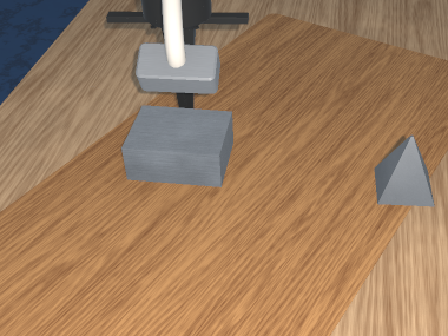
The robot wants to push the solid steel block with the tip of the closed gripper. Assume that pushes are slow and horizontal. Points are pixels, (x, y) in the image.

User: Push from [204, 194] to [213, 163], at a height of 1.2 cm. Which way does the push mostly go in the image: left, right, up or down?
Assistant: up

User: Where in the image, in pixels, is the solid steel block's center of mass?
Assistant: [180, 145]

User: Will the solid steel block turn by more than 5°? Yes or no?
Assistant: Yes
